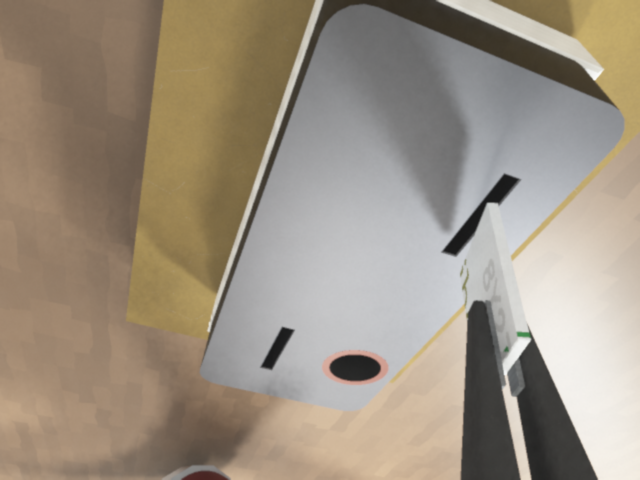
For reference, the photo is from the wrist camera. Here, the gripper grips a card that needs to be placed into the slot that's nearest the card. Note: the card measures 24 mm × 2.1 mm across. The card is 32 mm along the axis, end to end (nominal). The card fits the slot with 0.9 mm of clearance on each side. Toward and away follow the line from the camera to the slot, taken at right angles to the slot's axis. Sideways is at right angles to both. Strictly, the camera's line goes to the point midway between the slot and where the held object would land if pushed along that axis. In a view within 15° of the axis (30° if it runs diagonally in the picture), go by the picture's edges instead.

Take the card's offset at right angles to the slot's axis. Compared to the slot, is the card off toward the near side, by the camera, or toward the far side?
Toward the far side, 0.8 mm.
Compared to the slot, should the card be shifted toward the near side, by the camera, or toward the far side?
Toward the near side, 0.8 mm.
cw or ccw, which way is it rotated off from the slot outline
ccw
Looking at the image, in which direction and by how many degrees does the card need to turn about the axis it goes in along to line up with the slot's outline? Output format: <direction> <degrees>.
clockwise 19
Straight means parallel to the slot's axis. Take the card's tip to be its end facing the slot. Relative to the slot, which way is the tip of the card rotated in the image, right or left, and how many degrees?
Right, 4 degrees
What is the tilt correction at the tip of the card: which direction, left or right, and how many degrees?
Left, 4°
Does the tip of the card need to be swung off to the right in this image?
No.
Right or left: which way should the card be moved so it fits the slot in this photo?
right
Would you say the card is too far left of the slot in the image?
Yes
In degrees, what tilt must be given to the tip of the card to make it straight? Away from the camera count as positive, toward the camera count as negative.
+4°
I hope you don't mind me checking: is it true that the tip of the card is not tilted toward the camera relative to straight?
No
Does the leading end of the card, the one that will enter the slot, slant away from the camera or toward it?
toward
